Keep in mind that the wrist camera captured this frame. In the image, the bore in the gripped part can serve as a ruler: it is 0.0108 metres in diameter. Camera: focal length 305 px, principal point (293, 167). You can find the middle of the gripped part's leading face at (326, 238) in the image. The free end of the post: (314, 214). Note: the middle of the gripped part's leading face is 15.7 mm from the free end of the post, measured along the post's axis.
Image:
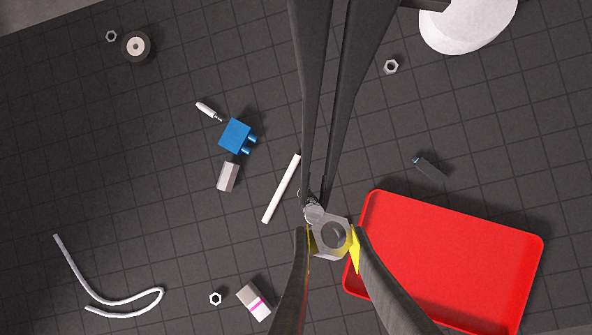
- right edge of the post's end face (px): (325, 214)
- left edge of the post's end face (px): (304, 214)
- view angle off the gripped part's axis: 23°
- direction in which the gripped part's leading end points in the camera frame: [-0.25, 0.39, 0.89]
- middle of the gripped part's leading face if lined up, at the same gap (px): (317, 220)
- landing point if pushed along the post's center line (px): (322, 231)
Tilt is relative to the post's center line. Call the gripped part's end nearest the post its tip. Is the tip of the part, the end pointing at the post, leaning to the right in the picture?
No
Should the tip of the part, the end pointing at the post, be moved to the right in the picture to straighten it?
Yes
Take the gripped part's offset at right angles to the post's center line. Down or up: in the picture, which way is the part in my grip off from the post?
down
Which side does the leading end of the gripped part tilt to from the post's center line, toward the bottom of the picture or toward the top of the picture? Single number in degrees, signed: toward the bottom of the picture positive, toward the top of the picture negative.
+22
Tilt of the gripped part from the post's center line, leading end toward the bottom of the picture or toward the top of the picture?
down
